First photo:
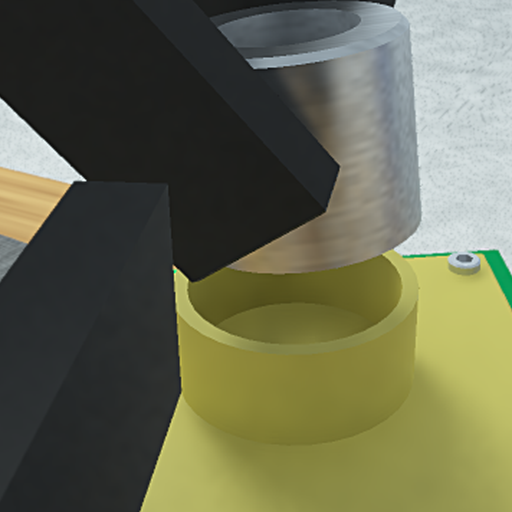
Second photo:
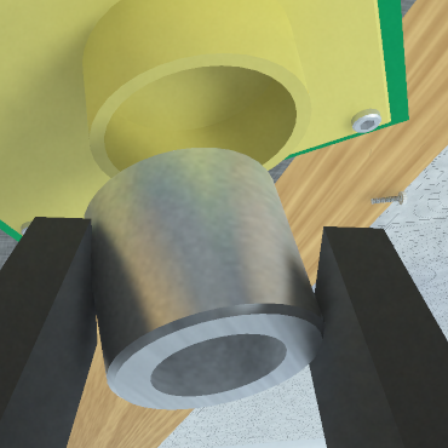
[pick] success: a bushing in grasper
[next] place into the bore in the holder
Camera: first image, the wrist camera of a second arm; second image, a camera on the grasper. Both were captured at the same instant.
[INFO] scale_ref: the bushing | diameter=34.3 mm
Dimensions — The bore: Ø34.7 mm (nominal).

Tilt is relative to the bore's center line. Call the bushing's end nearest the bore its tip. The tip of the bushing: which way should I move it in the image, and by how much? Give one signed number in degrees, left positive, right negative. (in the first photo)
6°
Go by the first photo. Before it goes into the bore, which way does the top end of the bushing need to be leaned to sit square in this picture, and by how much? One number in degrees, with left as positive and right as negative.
-6°
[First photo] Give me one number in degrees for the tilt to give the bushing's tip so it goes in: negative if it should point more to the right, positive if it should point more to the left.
+6°
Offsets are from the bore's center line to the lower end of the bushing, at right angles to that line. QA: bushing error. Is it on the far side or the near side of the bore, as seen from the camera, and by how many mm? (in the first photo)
Near side, 6.2 mm
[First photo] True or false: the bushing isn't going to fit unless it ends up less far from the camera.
False
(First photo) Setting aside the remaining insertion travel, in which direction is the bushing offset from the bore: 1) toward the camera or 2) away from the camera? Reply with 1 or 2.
1
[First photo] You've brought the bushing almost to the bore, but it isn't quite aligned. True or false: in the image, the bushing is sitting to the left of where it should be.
False
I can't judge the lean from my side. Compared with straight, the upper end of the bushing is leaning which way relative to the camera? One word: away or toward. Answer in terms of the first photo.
away
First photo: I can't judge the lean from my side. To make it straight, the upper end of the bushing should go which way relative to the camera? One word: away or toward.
toward
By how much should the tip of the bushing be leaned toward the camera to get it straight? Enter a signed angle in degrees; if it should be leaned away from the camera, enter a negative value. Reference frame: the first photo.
-6°
